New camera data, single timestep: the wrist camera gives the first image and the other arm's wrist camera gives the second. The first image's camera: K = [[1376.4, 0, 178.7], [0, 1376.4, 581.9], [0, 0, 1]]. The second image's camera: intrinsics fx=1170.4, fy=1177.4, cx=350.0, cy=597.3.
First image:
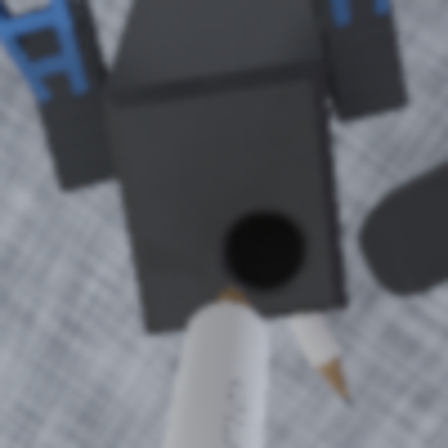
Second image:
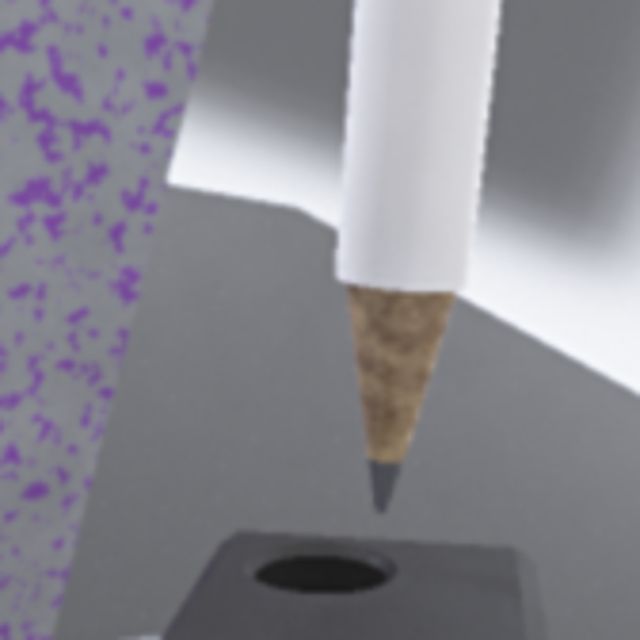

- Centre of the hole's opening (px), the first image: (265, 253)
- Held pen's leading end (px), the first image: (234, 288)
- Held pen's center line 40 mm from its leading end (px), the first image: (215, 427)
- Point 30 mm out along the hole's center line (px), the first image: (270, 346)
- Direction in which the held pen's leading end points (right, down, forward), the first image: [0.08, -0.54, 0.84]
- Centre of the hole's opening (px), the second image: (321, 566)
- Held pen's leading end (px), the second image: (380, 511)
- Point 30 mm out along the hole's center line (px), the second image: (331, 159)
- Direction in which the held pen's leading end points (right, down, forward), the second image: [-0.08, 0.93, 0.37]
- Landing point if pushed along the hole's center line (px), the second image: (378, 560)
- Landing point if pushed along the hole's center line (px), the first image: (234, 276)

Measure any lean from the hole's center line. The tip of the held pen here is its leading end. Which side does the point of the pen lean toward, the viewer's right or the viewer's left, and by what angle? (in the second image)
The viewer's left, 3°

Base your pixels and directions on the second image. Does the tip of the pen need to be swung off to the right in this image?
Yes.

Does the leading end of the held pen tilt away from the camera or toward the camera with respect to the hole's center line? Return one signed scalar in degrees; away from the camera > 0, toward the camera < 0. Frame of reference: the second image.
1

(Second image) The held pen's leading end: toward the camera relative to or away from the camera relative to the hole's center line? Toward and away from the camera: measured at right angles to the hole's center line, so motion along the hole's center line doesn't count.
Away

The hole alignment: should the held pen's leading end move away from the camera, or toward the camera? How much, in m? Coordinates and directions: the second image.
Toward, 0.0021 m

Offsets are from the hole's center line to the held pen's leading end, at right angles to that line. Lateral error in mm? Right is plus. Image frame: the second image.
4.6 mm

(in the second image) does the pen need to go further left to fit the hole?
yes

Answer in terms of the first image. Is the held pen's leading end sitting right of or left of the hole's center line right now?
Left

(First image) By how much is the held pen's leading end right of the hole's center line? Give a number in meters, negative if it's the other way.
-0.0041
